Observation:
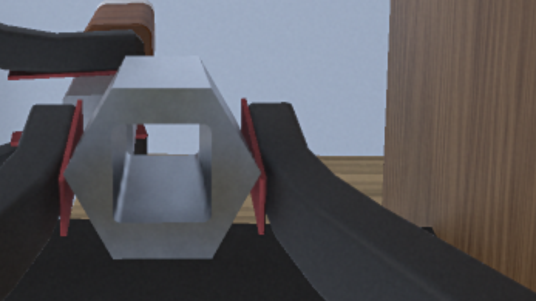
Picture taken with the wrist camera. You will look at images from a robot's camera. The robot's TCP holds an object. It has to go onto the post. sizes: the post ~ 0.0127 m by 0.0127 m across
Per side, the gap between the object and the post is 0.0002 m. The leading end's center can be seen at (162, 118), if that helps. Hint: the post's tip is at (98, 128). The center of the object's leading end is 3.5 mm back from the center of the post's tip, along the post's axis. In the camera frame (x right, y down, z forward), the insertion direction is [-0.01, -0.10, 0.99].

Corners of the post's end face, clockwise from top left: (62, 96), (131, 94), (133, 161), (64, 163)
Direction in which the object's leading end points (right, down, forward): [0.00, -0.03, 1.00]
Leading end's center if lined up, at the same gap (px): (96, 133)

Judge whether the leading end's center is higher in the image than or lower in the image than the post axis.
Higher

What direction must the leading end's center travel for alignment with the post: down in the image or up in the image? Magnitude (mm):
3 mm down

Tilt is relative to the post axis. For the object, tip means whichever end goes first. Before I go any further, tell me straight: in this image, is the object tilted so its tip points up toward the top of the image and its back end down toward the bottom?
No

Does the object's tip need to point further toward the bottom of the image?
No
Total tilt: 4°
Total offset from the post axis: 12 mm
